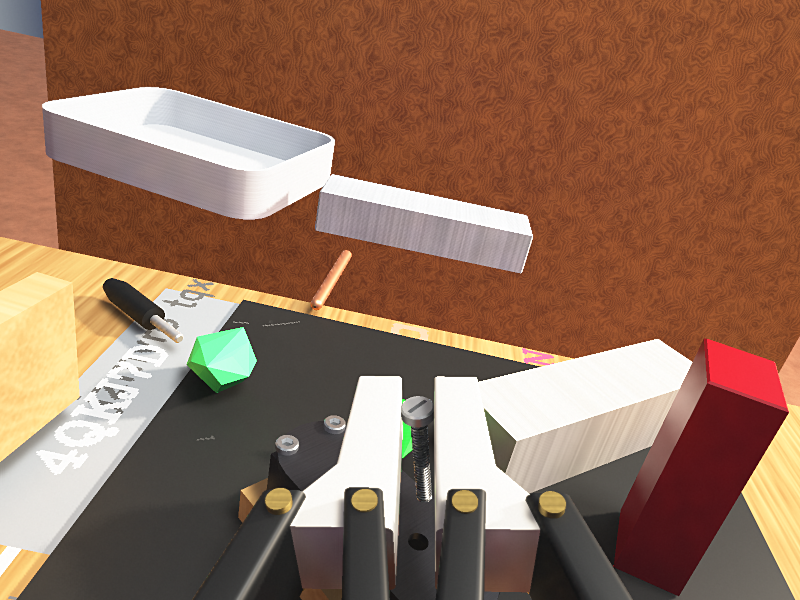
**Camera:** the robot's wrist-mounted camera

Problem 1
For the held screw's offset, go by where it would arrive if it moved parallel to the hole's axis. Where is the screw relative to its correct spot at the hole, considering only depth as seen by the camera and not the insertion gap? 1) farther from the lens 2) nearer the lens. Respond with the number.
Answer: 1
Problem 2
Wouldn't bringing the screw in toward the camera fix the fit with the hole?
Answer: Yes
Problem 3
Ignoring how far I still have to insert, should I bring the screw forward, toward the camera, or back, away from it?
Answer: I should bring it forward.
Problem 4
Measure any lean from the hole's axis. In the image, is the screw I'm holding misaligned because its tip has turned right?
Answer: Yes
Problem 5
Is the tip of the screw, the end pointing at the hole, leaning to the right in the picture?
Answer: Yes
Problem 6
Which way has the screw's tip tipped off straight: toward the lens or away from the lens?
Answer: Away from the lens, by 7°.
